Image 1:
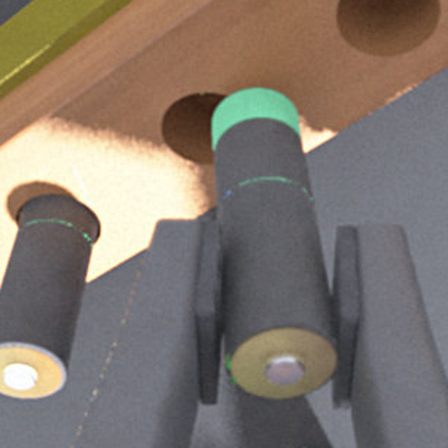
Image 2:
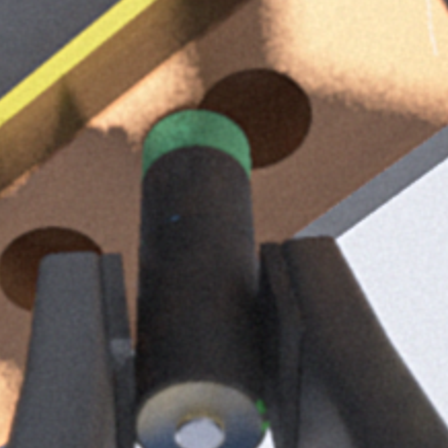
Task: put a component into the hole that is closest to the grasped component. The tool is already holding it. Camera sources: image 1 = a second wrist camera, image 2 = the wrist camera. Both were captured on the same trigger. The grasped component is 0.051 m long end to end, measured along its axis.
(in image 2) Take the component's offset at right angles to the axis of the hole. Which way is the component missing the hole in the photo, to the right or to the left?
It's missing it to the left.
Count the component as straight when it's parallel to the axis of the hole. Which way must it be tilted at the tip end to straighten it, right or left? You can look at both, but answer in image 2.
left
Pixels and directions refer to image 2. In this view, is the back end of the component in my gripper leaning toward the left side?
Yes
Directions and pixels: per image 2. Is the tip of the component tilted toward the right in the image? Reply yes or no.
yes
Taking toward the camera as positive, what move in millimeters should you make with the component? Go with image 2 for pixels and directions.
2 mm
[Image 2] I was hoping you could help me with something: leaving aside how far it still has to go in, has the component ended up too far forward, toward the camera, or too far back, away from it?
back
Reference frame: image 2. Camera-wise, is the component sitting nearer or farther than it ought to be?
farther
